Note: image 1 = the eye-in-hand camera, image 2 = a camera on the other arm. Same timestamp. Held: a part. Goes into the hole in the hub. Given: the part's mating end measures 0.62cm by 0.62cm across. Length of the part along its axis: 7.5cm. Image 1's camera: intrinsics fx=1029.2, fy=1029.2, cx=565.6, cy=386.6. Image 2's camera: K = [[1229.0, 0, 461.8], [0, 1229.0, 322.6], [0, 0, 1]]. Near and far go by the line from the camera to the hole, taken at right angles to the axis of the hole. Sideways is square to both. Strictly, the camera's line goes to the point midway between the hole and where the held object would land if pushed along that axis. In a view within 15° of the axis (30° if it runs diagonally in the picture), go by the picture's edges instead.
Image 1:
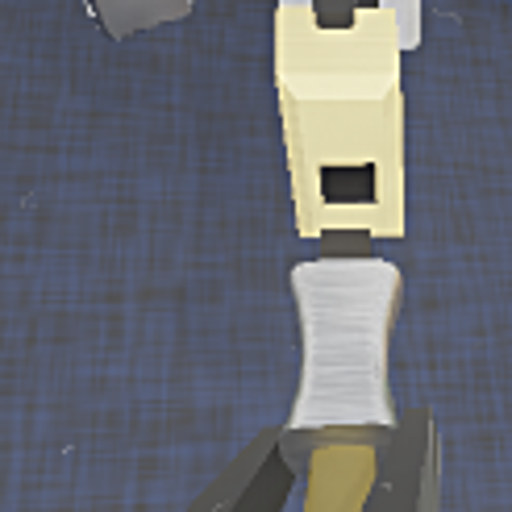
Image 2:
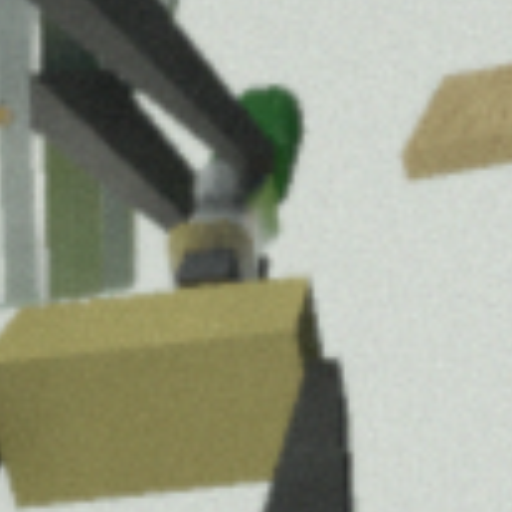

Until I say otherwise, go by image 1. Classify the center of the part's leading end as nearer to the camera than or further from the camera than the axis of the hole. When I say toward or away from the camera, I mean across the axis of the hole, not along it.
Nearer
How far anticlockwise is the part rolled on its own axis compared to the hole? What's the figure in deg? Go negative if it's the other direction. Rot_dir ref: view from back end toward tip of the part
2.1
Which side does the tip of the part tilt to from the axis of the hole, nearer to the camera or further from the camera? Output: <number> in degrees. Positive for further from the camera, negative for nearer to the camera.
1.4
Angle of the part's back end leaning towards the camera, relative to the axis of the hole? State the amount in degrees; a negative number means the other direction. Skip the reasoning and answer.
1.4
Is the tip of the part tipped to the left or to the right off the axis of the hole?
Right
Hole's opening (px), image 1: [348, 184]
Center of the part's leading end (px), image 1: [347, 245]
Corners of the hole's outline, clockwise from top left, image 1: [320, 165], [373, 165], [375, 202], [324, 203]
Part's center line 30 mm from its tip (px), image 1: [343, 436]
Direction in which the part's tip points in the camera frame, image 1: [-0.11, -0.80, 0.59]
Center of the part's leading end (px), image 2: [204, 299]
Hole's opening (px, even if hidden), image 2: [205, 349]
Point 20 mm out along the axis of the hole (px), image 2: [235, 279]
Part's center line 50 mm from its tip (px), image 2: [253, 165]
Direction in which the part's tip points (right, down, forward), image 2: [0.04, 0.43, -0.90]
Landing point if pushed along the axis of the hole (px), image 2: [181, 350]
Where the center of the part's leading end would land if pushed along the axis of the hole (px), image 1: [345, 170]
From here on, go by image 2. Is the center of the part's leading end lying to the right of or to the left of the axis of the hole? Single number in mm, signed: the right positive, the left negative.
-2.3
